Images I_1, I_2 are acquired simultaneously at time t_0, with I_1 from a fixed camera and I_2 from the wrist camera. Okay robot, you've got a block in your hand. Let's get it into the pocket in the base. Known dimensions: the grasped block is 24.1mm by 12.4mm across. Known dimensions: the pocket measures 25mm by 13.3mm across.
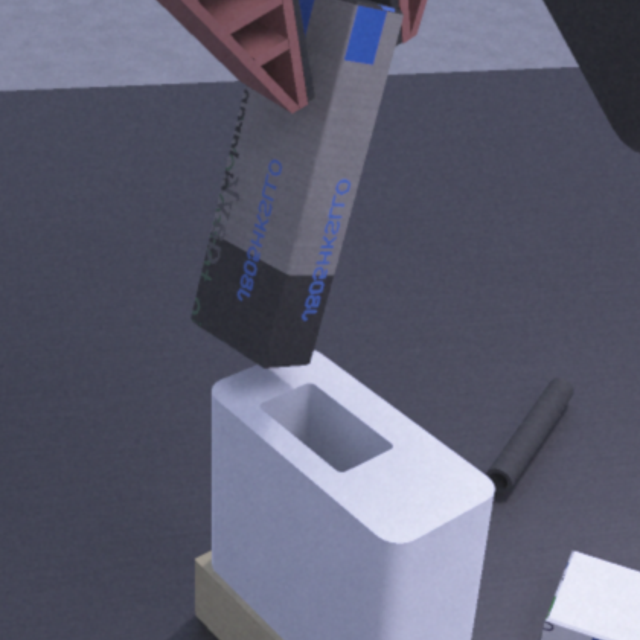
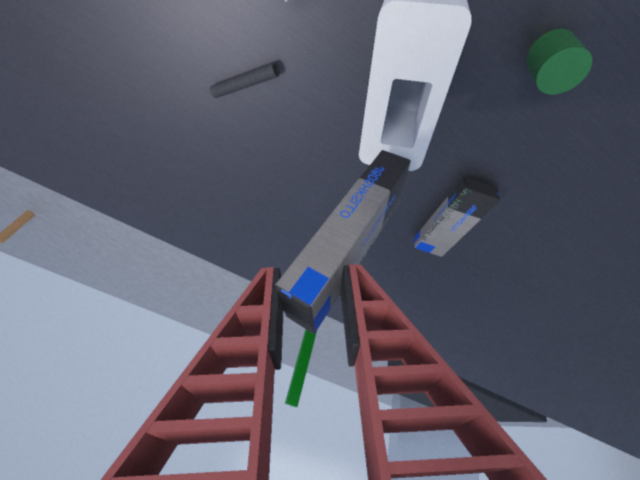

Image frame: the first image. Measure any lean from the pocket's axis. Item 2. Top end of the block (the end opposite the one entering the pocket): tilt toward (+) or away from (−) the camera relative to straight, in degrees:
-16°
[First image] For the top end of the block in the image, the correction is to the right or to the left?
left
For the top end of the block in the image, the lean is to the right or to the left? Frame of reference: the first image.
right
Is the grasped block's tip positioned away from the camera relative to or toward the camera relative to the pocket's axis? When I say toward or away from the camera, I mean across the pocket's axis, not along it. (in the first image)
Away
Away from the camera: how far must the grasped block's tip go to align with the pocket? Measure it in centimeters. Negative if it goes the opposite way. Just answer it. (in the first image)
-1.76
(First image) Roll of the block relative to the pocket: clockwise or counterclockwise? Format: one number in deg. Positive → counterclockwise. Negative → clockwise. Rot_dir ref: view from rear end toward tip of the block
1
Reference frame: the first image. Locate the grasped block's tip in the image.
[248, 343]
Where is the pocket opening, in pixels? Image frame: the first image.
[325, 425]
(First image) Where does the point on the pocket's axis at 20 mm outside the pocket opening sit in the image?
[330, 336]
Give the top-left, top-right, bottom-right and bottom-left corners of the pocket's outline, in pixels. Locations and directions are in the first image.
[256, 405], [310, 381], [396, 446], [340, 474]
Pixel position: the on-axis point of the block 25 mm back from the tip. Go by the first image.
[279, 222]
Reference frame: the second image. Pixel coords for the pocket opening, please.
[403, 116]
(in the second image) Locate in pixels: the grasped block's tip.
[391, 177]
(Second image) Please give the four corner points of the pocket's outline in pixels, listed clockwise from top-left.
[392, 78], [433, 82], [413, 148], [379, 143]
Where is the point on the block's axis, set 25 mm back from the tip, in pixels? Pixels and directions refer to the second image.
[363, 217]
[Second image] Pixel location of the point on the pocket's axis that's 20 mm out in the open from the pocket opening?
[400, 147]
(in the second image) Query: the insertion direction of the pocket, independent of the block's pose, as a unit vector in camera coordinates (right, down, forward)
[0.24, -0.76, 0.60]
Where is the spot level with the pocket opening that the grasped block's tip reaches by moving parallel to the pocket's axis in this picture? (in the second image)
[392, 168]
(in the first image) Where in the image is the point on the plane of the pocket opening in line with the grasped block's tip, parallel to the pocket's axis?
[248, 368]
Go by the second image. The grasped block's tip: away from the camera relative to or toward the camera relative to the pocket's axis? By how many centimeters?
2.31 cm away
